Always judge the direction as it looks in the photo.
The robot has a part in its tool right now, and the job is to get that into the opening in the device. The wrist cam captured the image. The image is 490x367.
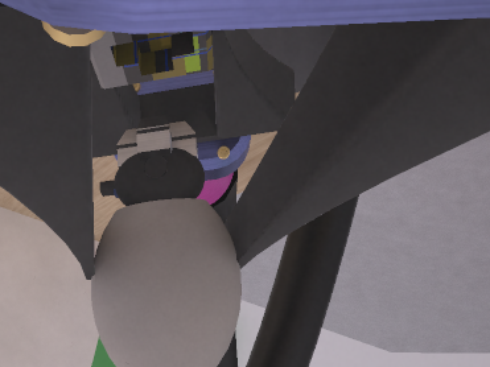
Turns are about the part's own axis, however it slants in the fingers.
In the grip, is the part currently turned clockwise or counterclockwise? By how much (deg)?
12 degrees counterclockwise
